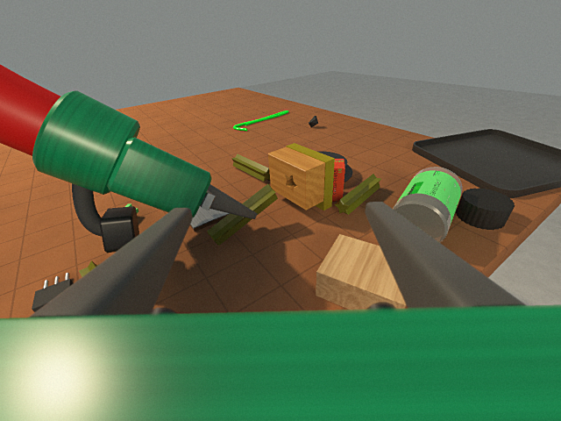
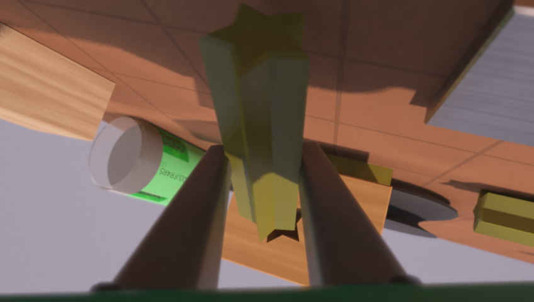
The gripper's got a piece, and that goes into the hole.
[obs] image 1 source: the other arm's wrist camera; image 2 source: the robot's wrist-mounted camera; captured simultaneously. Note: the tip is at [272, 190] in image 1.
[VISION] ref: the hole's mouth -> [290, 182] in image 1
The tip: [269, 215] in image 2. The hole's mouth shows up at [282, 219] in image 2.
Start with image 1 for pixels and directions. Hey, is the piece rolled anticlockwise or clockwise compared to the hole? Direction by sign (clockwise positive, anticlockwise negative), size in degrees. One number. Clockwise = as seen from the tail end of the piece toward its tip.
-20
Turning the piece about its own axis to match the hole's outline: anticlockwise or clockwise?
clockwise
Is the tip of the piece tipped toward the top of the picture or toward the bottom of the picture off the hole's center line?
up
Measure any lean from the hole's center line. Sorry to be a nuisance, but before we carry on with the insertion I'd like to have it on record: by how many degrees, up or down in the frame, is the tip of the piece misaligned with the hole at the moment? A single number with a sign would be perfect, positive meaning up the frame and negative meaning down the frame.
+14°
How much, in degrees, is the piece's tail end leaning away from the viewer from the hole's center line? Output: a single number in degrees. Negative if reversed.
16
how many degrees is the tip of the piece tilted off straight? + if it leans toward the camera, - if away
+16°
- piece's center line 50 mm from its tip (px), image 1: [234, 220]
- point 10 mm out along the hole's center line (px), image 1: [283, 185]
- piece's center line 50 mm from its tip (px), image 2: [264, 131]
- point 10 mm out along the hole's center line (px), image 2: [277, 217]
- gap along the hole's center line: 25.1 mm
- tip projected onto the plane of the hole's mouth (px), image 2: [281, 220]
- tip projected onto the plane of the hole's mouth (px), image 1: [290, 182]
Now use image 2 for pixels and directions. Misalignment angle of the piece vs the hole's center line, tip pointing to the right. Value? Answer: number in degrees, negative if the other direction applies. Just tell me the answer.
-10
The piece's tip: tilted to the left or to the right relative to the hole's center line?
left
